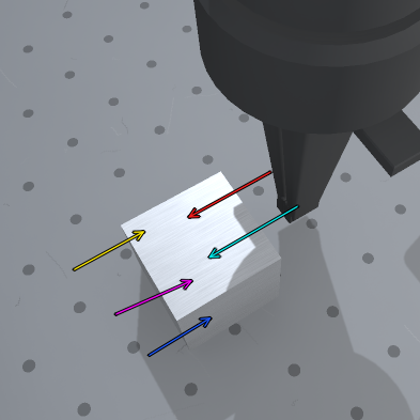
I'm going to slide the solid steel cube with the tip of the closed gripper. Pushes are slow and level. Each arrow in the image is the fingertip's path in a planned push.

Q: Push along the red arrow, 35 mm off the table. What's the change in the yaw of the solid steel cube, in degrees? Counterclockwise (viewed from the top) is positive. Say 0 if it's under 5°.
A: 32
